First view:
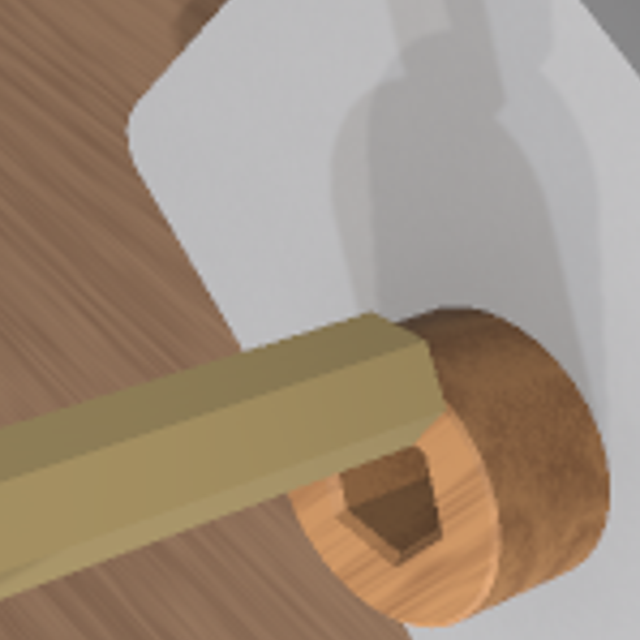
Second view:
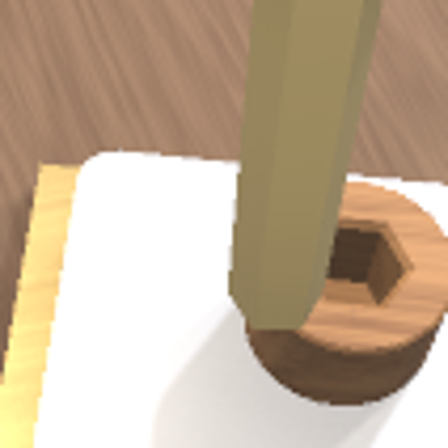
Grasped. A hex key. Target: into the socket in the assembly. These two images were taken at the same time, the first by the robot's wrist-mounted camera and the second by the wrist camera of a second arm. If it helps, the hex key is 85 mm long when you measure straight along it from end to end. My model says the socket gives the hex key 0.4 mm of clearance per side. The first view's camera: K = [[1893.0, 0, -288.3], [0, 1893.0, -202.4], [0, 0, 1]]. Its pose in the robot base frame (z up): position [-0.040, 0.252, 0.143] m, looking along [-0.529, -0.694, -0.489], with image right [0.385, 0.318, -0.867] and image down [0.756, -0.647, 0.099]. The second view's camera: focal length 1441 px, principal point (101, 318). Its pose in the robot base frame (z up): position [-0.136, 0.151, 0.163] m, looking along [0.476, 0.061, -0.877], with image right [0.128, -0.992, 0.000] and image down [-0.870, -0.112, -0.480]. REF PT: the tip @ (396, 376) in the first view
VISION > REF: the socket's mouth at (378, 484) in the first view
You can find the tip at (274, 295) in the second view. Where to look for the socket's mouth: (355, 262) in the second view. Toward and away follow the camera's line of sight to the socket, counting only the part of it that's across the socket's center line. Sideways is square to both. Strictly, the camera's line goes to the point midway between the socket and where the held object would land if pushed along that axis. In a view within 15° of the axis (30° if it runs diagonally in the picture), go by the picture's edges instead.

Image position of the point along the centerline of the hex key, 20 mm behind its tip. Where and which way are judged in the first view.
(200, 443)
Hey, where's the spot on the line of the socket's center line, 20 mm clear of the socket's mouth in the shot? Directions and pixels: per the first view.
(180, 563)
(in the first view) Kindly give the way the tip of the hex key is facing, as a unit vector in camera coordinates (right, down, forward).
[0.86, -0.08, 0.51]
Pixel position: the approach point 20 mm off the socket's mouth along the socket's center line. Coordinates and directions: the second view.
(390, 149)
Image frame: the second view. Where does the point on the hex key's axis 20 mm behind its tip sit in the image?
(291, 184)
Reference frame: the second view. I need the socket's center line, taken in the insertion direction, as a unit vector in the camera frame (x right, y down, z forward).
[0.00, 0.48, 0.88]
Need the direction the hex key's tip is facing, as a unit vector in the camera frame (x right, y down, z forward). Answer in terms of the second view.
[0.03, 0.48, 0.88]
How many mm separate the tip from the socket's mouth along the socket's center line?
0.3 mm
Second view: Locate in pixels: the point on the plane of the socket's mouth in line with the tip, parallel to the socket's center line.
(274, 296)
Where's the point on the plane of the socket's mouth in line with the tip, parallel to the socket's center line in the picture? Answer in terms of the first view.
(399, 375)
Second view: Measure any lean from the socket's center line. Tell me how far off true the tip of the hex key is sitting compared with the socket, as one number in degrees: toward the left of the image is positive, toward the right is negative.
-2°
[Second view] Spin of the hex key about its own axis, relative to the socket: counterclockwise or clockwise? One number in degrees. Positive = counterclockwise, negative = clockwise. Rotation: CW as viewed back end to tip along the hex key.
7
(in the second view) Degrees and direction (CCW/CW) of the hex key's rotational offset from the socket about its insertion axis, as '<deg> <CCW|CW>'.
7 CCW
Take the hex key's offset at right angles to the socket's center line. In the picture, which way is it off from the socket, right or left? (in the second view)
left
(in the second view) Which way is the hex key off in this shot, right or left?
It's off to the left.
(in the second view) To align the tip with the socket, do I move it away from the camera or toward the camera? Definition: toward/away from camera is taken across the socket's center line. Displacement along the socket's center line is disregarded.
Away
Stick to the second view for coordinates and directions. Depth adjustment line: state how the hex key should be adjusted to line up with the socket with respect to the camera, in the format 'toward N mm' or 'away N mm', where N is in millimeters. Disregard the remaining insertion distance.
away 6.4 mm
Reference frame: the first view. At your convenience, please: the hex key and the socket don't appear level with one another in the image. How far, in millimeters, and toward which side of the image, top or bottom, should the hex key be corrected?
Toward the bottom, 6.5 mm
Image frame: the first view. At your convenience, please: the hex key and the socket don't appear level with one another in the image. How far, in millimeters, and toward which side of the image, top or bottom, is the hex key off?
Toward the top, 6.5 mm
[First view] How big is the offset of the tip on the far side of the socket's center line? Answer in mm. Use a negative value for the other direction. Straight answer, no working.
-7.1
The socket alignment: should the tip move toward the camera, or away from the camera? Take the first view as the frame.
Away
